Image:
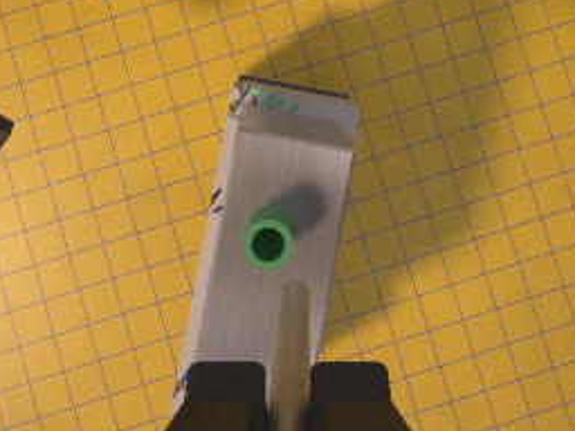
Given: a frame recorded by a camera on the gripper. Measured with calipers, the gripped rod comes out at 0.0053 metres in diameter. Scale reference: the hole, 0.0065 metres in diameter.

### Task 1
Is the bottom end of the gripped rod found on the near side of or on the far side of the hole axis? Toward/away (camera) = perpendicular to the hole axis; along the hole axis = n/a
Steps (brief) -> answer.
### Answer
Tip at (294, 293), hole at (268, 244)
Gap along the axis ≈ 15.8 mm
Pushed straight in, it lands at (293, 263)
Its miss has a component of 19.1 px to the far side
Scale that way ≈ 5.25 px/mm
Offset = 19.1 / 5.25 = 3.6 mm
=> Far side

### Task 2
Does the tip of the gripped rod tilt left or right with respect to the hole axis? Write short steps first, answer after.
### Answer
Tip at (294, 293)
30 mm back along its center line: (290, 387)
If it were straight, that would be at (299, 377)
The difference has a component of 8.8 px left
At about 7.58 px/mm, that's 8.8 / 7.58 = 1.2 mm
Its rear end leans asin(1.2 / 30) = 2° that way, so its tip points right
=> Right

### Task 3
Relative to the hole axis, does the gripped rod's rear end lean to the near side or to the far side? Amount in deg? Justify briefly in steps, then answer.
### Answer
If it were straight, the gripped rod would be seen about 20° from end-on
It's seen about 22° from end-on
Its rear end leans 22 - 20 = 2° to the far side, so its tip points to the near side
=> 2° to the far side
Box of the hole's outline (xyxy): [251, 227, 285, 261]
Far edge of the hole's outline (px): (268, 261)
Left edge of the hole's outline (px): (251, 244)
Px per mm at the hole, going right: 5.1
